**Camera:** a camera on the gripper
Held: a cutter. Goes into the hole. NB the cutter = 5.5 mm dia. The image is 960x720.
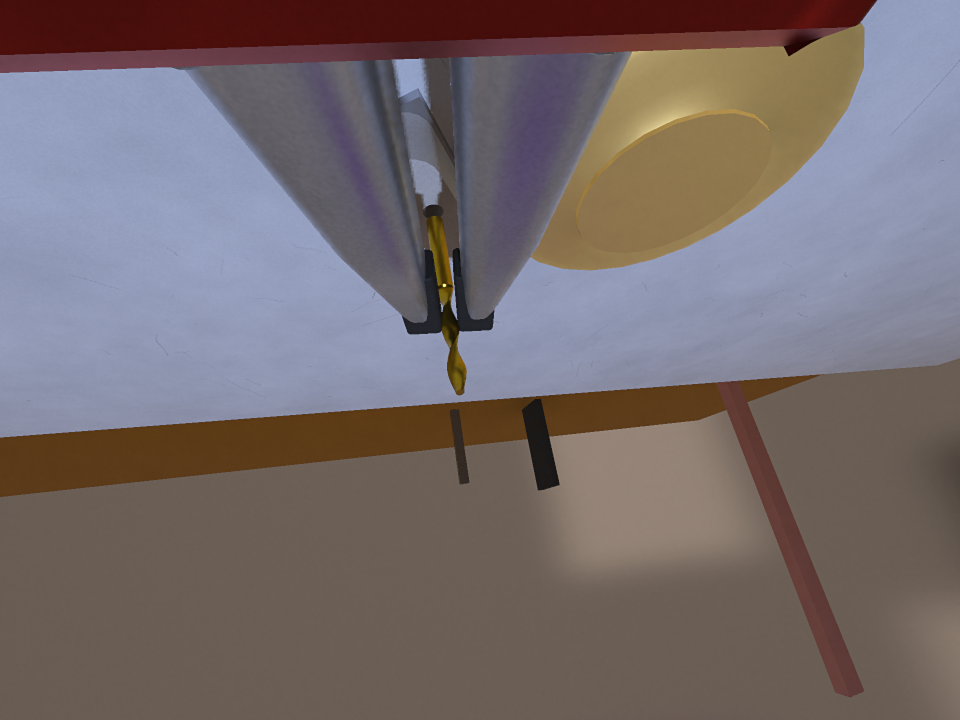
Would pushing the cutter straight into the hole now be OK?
Yes. It's lined up and straight, so push it straight in.
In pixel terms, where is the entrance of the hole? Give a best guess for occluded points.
(433, 211)
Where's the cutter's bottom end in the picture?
(434, 220)
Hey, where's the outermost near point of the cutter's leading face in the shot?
(433, 215)
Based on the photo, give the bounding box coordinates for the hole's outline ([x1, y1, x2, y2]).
[422, 204, 443, 219]
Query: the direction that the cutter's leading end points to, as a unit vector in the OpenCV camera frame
[-0.16, -0.92, 0.37]
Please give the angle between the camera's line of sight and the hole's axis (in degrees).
49 degrees
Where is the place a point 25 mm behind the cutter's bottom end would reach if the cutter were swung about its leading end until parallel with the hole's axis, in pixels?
(444, 285)
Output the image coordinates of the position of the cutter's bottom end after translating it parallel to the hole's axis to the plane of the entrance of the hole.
(433, 212)
